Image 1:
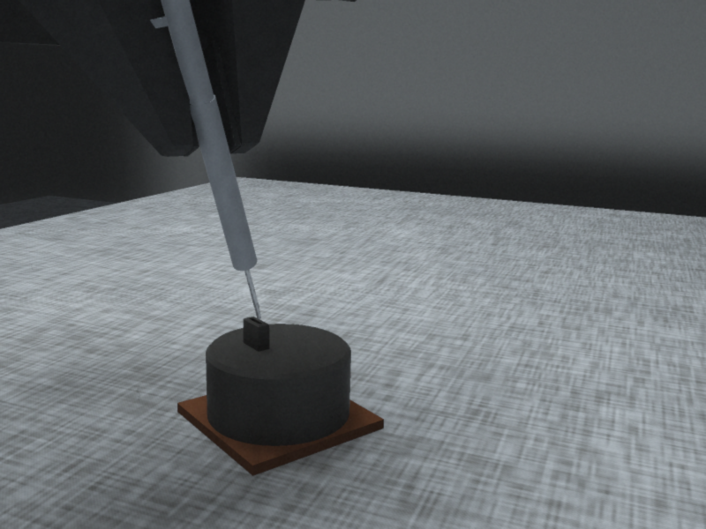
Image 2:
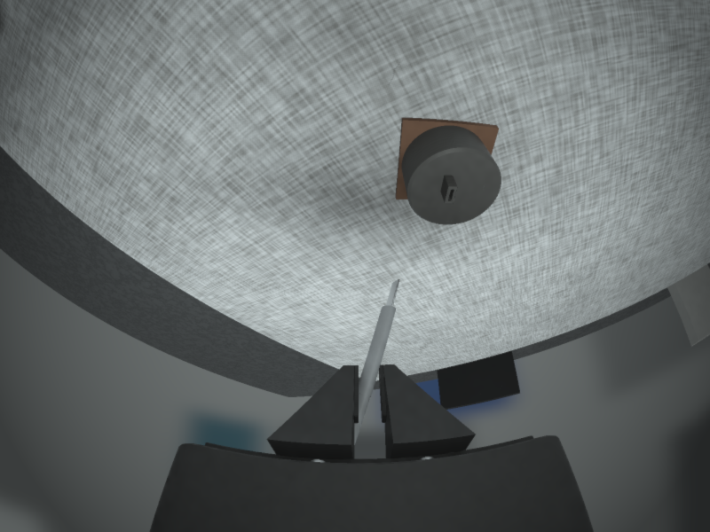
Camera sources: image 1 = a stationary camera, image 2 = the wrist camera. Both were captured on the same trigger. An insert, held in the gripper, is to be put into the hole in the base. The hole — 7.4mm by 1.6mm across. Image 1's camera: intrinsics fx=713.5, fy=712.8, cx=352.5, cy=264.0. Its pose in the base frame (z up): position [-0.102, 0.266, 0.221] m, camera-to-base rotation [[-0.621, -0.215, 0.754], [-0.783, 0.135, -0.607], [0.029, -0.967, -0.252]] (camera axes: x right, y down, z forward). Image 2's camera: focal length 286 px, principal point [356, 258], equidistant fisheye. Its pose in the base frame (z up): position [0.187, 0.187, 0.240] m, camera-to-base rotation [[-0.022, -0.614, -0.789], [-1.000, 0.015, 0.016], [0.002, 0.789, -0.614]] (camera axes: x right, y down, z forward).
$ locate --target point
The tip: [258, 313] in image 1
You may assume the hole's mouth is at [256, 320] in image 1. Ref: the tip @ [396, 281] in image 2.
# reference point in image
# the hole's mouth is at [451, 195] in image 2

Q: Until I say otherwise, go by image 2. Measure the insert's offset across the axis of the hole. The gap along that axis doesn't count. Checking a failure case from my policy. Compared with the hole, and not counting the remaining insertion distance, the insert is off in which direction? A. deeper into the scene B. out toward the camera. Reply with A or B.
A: A
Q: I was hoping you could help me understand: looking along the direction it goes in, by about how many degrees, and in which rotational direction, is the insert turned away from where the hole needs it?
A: 28° clockwise
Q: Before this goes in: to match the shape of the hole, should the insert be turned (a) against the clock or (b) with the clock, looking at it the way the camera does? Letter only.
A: a
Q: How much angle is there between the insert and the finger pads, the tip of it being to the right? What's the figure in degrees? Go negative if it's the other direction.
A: 17
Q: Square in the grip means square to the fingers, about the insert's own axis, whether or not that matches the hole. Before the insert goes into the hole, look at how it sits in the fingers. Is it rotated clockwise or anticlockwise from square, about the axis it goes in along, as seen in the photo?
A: It's rotated clockwise from square.
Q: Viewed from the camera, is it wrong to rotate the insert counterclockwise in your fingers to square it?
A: No
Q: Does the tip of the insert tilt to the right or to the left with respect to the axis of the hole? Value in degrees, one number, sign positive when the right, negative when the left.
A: 18
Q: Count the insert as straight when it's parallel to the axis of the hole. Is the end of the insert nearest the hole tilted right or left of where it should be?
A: right
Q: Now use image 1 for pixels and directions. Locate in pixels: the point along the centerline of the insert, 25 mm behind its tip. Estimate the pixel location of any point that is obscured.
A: [237, 233]
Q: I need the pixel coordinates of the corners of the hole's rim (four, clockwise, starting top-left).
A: [248, 318], [252, 317], [263, 323], [259, 324]
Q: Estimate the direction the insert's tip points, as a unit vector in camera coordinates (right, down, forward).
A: [0.16, 0.86, 0.48]
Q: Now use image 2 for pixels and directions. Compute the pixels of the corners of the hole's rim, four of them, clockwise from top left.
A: [451, 189], [454, 189], [451, 201], [447, 201]
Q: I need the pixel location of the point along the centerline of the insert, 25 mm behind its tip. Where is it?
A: [384, 324]
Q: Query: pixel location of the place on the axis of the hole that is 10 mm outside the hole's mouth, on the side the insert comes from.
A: [456, 209]
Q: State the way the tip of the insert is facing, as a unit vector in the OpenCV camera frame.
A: [0.30, -0.81, 0.51]
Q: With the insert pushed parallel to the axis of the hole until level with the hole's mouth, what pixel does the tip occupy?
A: [393, 252]
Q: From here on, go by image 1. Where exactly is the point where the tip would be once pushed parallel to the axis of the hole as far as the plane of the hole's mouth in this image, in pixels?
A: [258, 377]
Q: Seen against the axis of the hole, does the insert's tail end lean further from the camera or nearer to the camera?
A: nearer
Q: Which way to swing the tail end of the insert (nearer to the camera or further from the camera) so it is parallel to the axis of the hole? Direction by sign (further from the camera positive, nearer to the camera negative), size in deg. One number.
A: 13
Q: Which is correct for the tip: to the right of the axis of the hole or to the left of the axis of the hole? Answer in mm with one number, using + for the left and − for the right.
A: -0.7
